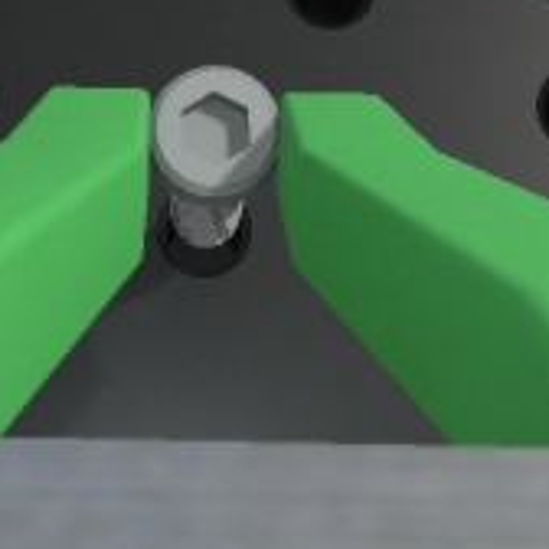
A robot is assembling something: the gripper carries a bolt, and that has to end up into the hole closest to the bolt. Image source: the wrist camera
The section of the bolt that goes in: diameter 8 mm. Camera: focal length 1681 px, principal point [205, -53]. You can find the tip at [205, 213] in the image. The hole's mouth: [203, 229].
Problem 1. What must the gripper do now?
It's lined up and straight, so push it straight in.
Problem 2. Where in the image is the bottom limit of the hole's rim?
[203, 268]
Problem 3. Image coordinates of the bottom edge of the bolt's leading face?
[205, 247]
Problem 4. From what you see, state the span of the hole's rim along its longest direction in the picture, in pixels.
77
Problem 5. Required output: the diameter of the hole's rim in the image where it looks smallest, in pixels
76
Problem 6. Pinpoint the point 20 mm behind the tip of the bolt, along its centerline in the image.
[209, 177]
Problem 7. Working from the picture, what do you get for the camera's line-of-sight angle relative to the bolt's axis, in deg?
10.9
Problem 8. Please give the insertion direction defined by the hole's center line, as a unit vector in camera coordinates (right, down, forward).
[-0.02, 0.34, 0.94]
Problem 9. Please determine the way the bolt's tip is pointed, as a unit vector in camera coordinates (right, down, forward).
[-0.02, 0.34, 0.94]
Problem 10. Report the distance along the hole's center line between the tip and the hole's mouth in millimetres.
Can't tell exactly when looking along the axis: roughly 0 to 14 mm. A side view would help.
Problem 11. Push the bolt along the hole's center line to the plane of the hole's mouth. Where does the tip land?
[203, 231]
